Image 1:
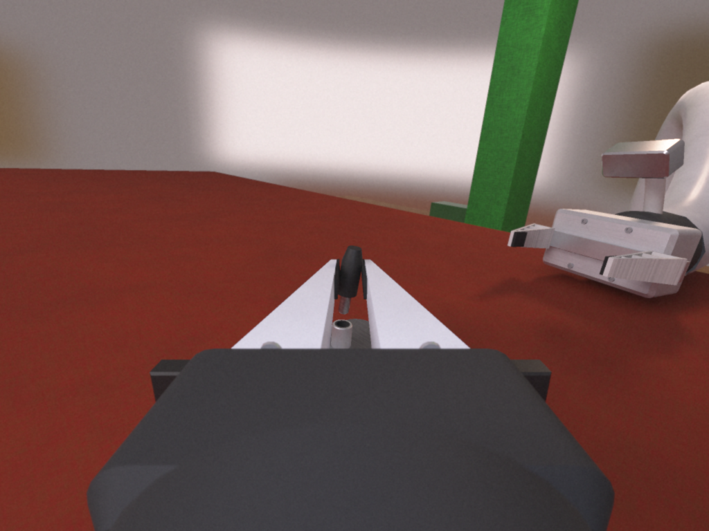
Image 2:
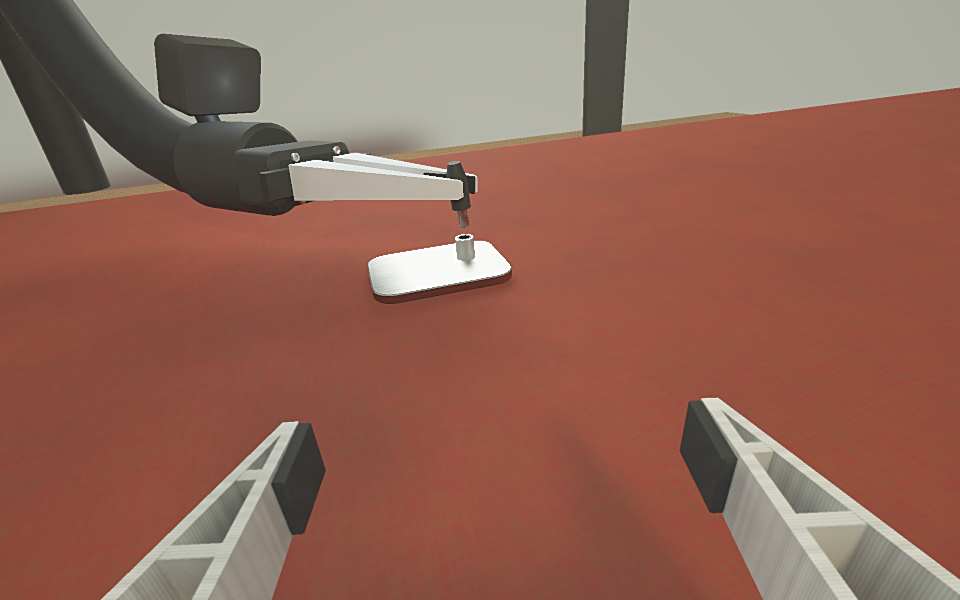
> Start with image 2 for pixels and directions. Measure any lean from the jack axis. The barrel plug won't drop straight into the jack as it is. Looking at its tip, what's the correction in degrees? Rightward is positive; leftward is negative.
-5°
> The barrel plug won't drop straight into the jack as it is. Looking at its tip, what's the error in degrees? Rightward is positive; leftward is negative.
+5°
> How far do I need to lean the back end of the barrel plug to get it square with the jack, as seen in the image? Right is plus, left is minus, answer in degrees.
5°
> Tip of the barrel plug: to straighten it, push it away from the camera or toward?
Toward
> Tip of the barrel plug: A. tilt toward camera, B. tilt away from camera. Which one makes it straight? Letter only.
A
